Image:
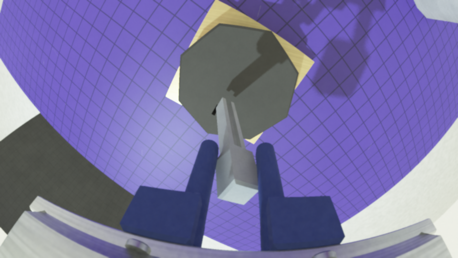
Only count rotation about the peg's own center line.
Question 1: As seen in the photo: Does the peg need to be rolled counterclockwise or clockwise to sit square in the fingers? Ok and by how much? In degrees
Counterclockwise, 30 degrees
